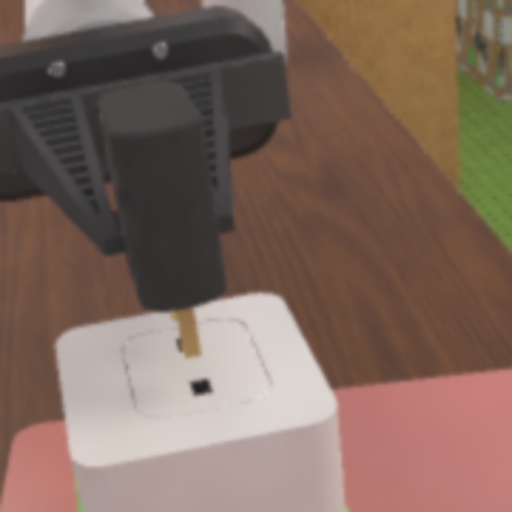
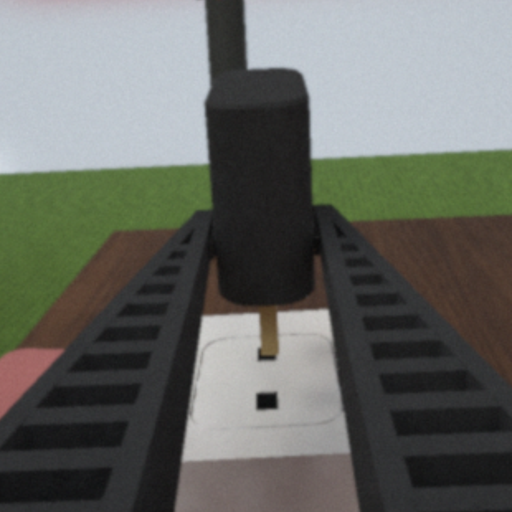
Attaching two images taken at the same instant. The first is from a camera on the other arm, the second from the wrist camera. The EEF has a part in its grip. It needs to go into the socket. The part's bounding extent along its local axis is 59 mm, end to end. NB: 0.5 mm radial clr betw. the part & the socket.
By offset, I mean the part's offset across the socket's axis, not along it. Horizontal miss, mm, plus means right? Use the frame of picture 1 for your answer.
-1.1 mm
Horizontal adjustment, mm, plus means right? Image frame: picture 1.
1.1 mm
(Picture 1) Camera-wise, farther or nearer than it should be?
Nearer
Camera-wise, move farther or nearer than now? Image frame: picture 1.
Farther
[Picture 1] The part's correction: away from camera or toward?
Away from the camera.
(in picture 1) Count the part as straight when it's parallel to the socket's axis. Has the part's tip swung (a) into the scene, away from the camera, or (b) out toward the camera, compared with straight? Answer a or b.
b
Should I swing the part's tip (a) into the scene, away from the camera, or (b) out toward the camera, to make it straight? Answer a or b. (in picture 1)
a
